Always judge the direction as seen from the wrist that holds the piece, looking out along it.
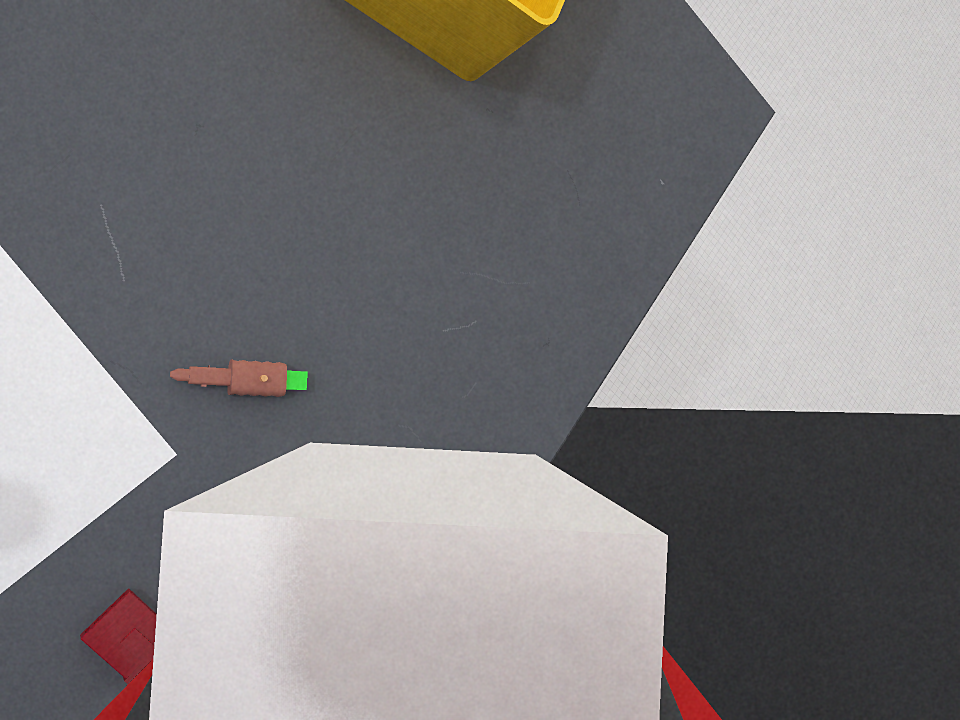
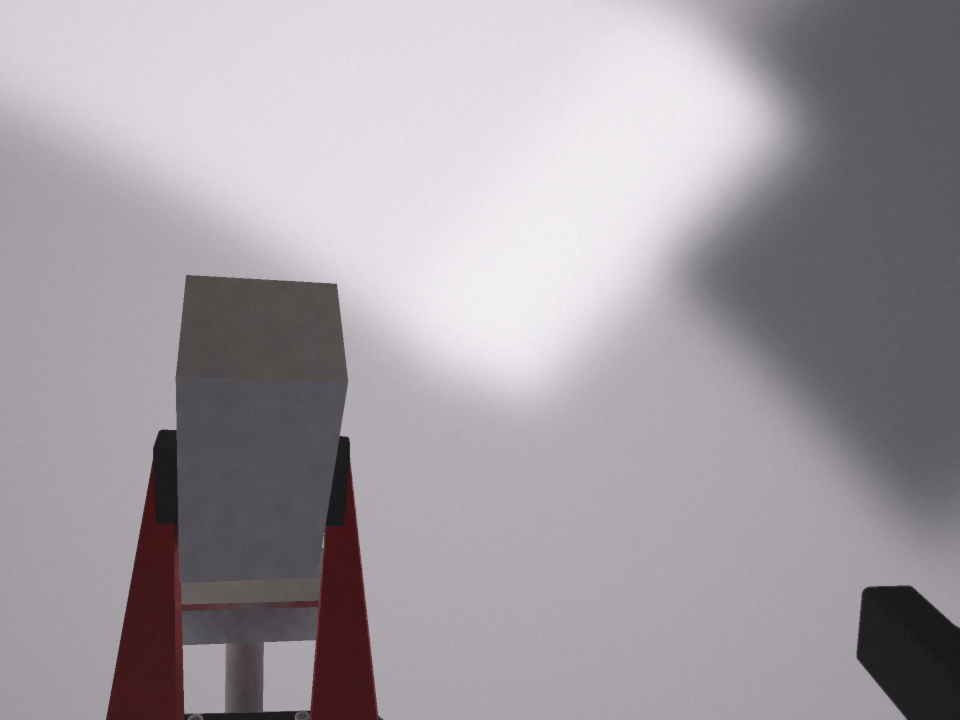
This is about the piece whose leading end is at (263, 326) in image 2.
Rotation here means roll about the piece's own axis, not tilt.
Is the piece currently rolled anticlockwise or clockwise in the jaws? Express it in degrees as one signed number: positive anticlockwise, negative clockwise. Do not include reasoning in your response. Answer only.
-4
